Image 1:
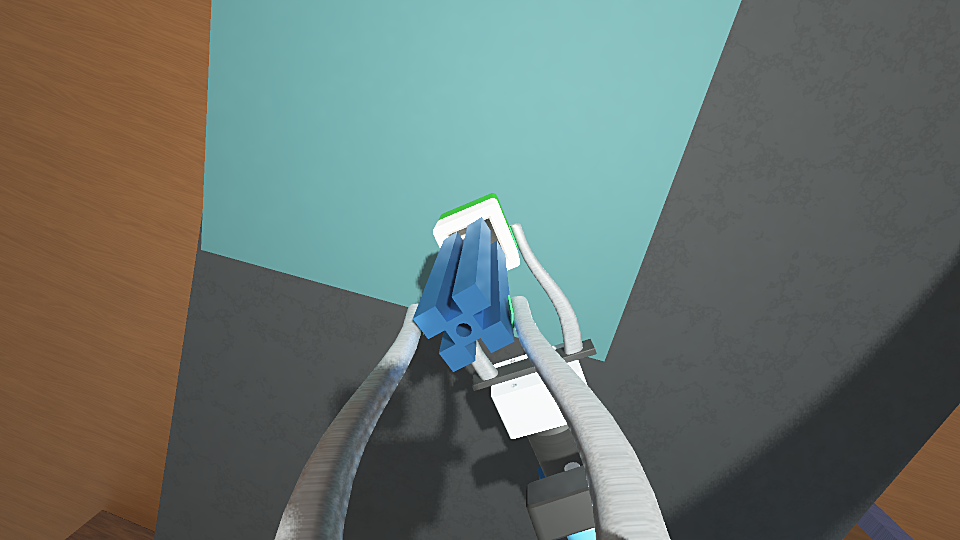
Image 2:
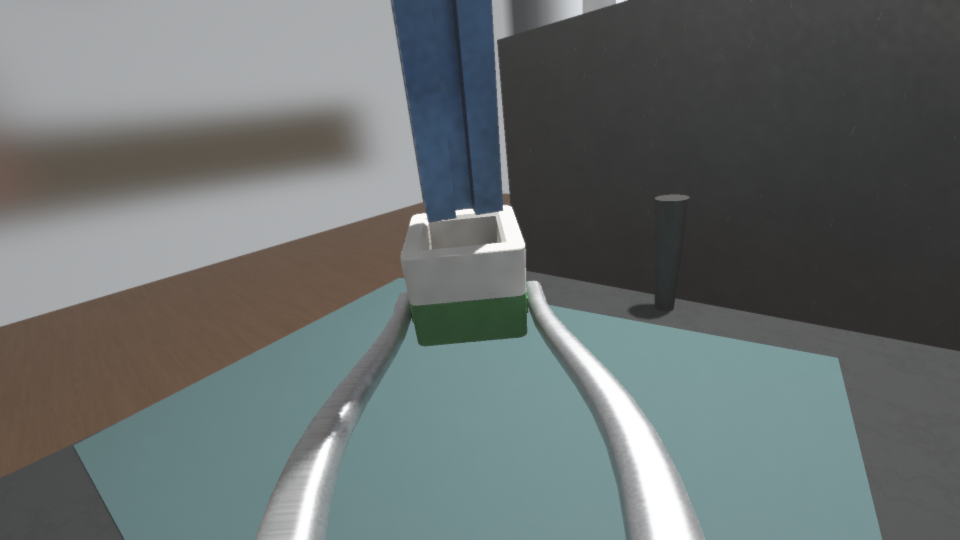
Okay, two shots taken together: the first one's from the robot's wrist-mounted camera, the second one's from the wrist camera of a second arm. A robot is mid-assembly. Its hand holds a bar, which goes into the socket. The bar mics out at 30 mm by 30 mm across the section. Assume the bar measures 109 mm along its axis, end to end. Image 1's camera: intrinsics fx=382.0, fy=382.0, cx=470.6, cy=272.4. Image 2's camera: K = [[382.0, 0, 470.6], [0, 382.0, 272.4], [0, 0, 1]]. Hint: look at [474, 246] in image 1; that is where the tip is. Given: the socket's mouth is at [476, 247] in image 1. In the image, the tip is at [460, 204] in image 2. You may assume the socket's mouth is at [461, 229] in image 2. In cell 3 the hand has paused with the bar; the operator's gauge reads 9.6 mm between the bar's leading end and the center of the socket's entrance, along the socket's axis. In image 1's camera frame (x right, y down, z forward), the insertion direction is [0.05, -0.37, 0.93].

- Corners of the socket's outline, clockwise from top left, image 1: [446, 235], [489, 218], [506, 259], [465, 274]
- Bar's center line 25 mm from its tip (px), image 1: [472, 259]
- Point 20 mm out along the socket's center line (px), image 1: [475, 257]
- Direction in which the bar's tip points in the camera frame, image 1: [0.05, -0.37, 0.93]
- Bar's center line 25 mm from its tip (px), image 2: [453, 144]
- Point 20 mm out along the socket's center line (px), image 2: [456, 183]
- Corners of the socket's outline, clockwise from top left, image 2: [427, 219], [495, 212], [502, 240], [422, 248]
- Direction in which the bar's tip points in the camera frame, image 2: [0.09, 0.87, 0.49]
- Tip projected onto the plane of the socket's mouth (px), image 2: [462, 225]
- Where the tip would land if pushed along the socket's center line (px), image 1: [475, 242]
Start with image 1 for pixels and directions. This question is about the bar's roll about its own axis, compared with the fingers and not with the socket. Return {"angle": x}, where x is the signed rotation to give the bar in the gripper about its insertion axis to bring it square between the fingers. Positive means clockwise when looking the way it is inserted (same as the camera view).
{"angle": 28}
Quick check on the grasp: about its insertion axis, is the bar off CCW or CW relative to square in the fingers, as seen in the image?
CCW
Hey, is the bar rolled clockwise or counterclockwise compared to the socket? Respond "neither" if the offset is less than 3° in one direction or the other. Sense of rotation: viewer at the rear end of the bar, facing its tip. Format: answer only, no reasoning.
Counterclockwise
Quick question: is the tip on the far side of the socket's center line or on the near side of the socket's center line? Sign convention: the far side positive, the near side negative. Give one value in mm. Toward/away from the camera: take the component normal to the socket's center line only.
-3
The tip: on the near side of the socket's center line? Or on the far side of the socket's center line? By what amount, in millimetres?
3 mm to the near side
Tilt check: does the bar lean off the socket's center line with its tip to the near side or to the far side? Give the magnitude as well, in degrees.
0°
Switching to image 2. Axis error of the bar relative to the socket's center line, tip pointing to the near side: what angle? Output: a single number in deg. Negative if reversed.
0
